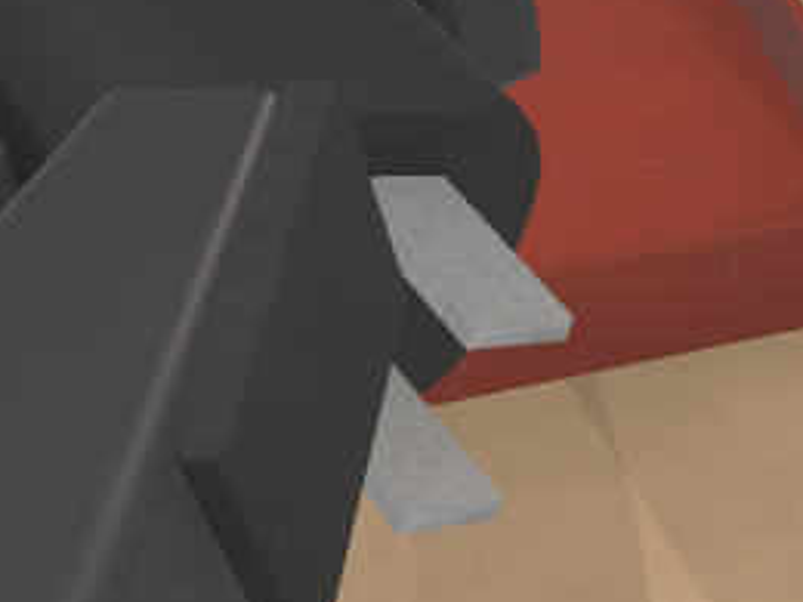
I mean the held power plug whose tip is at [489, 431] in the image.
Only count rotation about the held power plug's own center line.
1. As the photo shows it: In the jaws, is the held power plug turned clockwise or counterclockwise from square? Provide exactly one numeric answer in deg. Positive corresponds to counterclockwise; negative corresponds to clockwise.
-26
